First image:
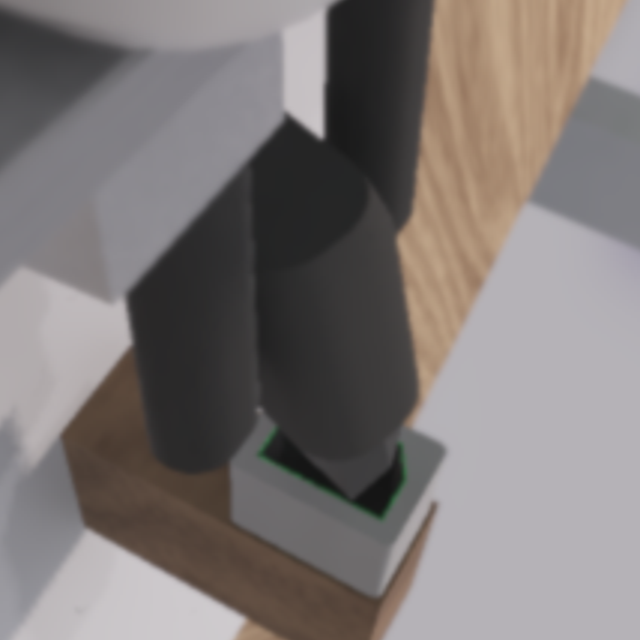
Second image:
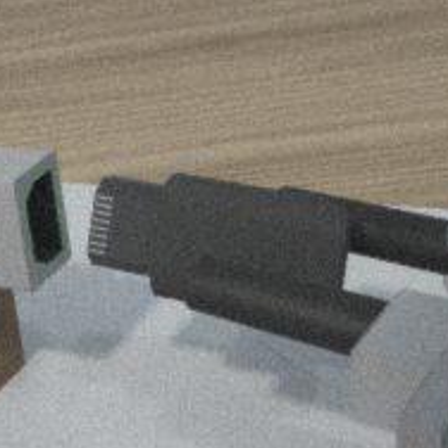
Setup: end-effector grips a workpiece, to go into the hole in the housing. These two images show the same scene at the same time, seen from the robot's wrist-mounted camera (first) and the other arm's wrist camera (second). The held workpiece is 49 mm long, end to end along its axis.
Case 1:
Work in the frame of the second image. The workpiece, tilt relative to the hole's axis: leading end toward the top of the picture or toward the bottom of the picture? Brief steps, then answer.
Leading end at (98, 220)
30 mm back along its center line: (241, 248)
If it were straight, that would be at (235, 234)
The difference has a component of 13.0 px toward the bottom of the picture
At about 5.08 px/mm, that's 13.0 / 5.08 = 2.6 mm
Its tail end leans asin(2.6 / 30) = 5° that way, so its leading end points toward the top of the picture
So: Up
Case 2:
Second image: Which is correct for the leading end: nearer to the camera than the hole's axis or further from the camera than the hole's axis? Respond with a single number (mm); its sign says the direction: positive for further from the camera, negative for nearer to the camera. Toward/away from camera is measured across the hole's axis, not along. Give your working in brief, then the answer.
The second image: leading end at (98, 220), hole at (43, 220)
The first image: leading end at (336, 427), hole at (339, 454)
Let g be the gap along the axis, d the offset away from the second image's camera, and s the offset downward in the second image
s ≈ -1.3 mm
In the second image it looks 11.4 mm out along the axis: 0.86 g + 0.5 d = 11.4
In the first image it looks 3.5 mm out along the axis: 0.5 g - 0.59 d + 0.64 s = 3.5
Solving: g = 11.7 mm, d = 2.6 mm
So: 2.6
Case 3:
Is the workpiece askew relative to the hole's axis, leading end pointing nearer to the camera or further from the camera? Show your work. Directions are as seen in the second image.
If it were straight, the workpiece would be seen about 62° from end-on
It's seen about 74° from end-on
Its tail end leans 74 - 62 = 12° further from the camera, so its leading end points nearer to the camera
So: Nearer
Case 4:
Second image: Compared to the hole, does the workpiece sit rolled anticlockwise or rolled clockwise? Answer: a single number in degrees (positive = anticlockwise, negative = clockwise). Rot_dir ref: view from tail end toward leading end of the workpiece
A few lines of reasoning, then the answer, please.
Across its leading end, its midline runs from (92, 263) to (104, 176)
Matched to the hole, that would run from (97, 259) to (99, 180)
So it's rolled about 21° clockwise
So: -21
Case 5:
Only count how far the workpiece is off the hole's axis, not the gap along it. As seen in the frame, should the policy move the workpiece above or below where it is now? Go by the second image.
Below
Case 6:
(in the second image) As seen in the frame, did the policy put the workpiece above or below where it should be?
Above
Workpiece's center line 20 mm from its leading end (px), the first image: (312, 346)
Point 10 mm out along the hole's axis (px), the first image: (345, 417)
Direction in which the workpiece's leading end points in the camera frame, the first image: [0.19, 0.47, 0.86]
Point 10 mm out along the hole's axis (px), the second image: (84, 225)
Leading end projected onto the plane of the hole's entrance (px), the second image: (50, 215)
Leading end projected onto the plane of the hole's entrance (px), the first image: (330, 469)
